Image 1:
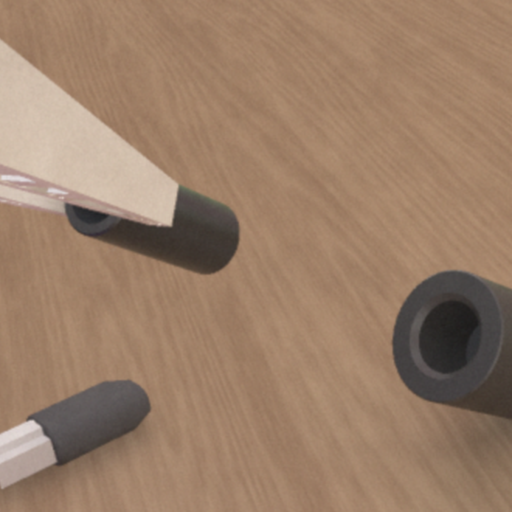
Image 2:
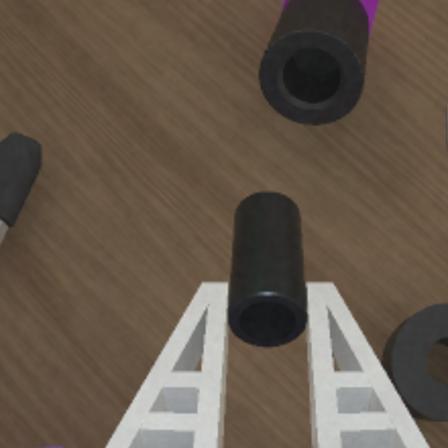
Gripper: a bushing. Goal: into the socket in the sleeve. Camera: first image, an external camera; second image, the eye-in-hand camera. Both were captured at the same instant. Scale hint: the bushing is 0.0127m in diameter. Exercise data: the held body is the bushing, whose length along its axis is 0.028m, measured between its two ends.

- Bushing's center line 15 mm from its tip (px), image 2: [267, 269]
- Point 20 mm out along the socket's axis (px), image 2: [302, 112]
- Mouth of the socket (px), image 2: [310, 79]
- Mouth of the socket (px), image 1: [445, 335]
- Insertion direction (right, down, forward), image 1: [0.57, 0.11, 0.82]
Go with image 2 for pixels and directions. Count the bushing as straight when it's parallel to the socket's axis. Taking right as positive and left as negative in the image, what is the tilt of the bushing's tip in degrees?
-9°
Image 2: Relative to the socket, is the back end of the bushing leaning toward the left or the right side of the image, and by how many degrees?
Toward the right side, 9 degrees
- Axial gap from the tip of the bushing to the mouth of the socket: 71.8 mm
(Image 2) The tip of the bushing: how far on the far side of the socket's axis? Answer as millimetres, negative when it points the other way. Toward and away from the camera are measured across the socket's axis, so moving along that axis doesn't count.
-4.1
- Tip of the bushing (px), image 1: [209, 238]
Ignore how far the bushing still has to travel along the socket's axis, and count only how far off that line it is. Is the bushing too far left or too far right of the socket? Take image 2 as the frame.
left
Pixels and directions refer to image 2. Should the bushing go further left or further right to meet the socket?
right
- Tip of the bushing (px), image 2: [267, 218]
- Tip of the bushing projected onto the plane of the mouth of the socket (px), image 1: [447, 316]
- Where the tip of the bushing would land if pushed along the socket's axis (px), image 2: [310, 65]
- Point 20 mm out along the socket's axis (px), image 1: [390, 319]
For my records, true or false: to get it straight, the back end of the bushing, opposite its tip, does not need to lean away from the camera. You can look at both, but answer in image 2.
False
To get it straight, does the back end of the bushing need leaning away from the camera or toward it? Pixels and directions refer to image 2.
Away from the camera
